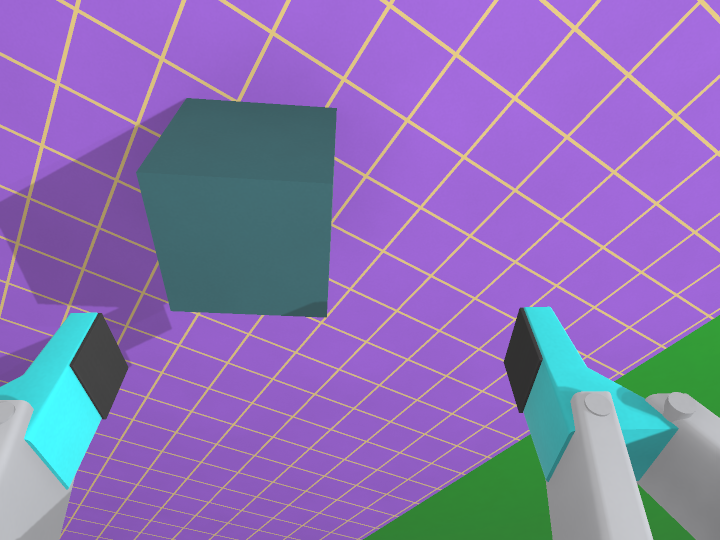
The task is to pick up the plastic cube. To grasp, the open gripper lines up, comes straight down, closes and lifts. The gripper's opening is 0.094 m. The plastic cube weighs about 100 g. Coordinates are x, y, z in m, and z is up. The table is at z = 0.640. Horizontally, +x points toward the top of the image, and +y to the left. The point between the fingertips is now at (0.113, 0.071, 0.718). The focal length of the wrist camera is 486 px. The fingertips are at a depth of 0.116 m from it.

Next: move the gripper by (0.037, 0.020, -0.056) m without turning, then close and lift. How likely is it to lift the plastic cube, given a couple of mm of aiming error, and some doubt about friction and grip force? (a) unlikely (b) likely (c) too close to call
a
